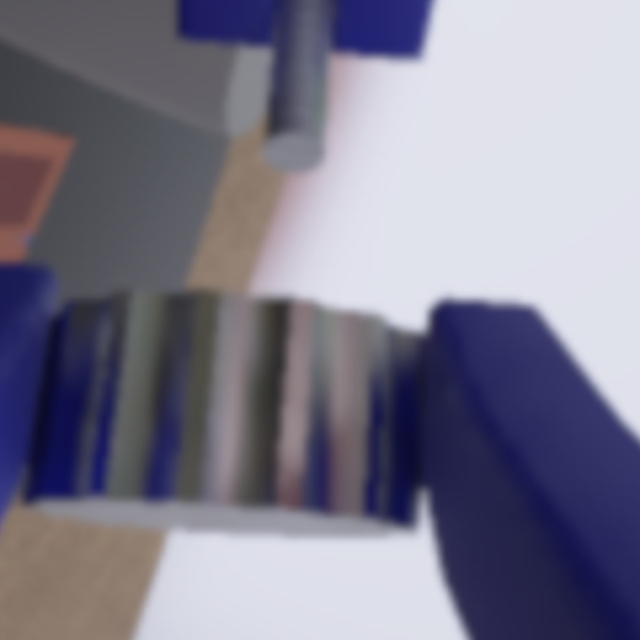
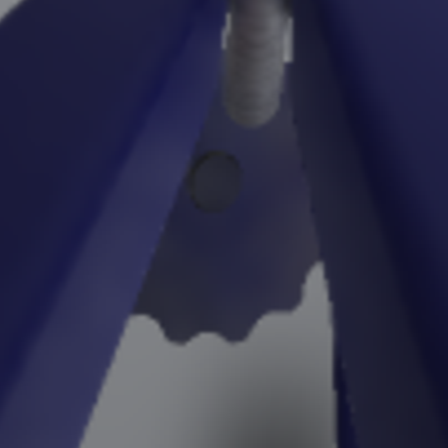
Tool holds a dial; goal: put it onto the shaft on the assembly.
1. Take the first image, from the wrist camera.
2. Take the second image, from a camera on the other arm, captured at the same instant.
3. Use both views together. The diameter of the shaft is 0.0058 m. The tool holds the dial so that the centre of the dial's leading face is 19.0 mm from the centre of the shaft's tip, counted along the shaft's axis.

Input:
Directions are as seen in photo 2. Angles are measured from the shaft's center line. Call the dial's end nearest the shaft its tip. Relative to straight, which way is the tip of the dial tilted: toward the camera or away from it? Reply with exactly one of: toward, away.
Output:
toward

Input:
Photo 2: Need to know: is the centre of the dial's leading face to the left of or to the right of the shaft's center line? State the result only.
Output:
left

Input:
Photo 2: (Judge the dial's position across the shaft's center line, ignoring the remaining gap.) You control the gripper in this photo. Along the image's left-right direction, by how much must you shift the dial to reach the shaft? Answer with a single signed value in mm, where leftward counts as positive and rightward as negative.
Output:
-3 mm

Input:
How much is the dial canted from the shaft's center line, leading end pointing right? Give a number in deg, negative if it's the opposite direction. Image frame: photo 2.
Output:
-0.8
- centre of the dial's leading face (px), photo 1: (240, 333)
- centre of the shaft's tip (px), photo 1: (293, 153)
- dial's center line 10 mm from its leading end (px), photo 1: (227, 466)
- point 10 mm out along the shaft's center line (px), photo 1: (287, 246)
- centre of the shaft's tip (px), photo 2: (251, 97)
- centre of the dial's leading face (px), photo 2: (215, 181)
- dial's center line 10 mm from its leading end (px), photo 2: (217, 183)
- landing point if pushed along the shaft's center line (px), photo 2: (219, 102)
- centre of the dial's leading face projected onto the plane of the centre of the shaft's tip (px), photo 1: (258, 146)

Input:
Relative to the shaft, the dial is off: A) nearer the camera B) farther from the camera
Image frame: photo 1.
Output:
A

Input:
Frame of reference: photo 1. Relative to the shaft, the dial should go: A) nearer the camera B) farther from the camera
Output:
B

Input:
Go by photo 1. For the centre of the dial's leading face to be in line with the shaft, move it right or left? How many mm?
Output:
right, 3 mm

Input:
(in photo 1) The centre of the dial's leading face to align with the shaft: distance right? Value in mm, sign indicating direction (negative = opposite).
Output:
3
